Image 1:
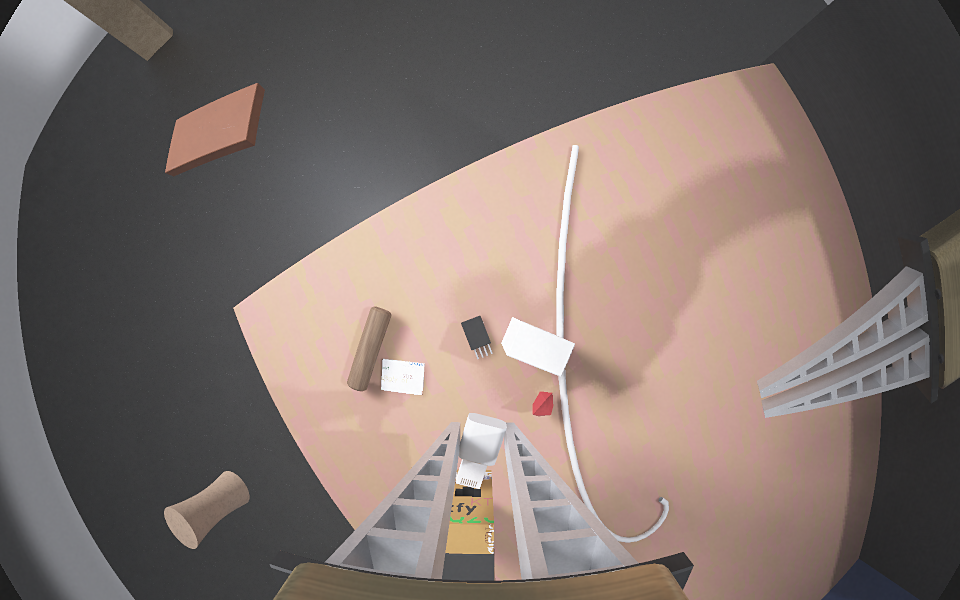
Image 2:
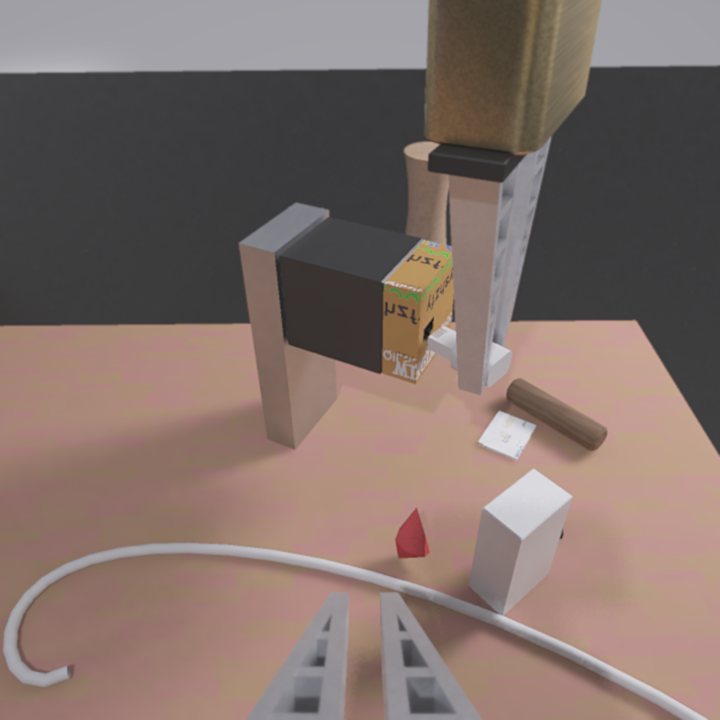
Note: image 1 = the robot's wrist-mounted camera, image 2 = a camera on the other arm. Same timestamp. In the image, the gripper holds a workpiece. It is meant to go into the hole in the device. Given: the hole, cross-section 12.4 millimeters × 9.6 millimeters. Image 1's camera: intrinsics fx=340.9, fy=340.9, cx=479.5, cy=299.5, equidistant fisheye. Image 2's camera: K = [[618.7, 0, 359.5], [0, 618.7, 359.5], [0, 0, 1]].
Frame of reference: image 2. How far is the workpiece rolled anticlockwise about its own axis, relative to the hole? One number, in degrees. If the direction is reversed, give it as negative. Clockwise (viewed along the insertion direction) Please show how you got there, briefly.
Across its tip, its midline runs from (434, 344) to (435, 329)
Matched to the hole, that would run from (434, 344) to (435, 329)
So it's rolled about 0°
Answer: 0
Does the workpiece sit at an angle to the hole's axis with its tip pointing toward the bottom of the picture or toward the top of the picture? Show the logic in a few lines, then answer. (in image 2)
Tip at (435, 337)
30 mm back along its center line: (490, 364)
If it were straight, that would be at (498, 355)
The difference has a component of 10.9 px toward the bottom of the picture
At about 2.29 px/mm, that's 10.9 / 2.29 = 4.8 mm
Its rear end leans asin(4.8 / 30) = 9° that way, so its tip points toward the top of the picture
Answer: up
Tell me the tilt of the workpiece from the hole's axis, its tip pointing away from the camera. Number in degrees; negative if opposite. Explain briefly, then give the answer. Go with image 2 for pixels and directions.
If it were straight, the workpiece would be seen about 74° from end-on
It's seen about 62° from end-on
Its rear end leans 74 - 62 = 12° nearer to the camera, so its tip points further from the camera
Answer: 12
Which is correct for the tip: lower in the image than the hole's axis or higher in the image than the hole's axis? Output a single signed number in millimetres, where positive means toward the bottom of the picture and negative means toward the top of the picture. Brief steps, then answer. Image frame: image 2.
Tip at (435, 337), hole at (428, 329)
Gap along the axis ≈ 3.5 mm
Pushed straight in, it lands at (428, 335)
Its miss has a component of 5.7 px toward the bottom of the picture
Scale that way ≈ 2.18 px/mm
Offset = 5.7 / 2.18 = 2.6 mm
Answer: 2.6
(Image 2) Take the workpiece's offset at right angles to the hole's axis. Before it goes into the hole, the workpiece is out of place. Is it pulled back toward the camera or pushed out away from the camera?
Pushed out
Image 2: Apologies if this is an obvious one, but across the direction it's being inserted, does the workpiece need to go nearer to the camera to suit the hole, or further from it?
nearer
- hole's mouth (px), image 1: (467, 492)
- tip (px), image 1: (467, 483)
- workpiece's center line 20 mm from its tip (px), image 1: (478, 448)
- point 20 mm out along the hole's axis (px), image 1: (467, 456)
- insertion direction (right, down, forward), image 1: [0.00, 1.00, -0.01]
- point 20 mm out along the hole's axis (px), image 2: (470, 340)
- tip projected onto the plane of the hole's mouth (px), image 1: (467, 489)
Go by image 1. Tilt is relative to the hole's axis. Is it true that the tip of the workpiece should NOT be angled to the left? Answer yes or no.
yes
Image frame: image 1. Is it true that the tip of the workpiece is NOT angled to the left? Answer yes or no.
no
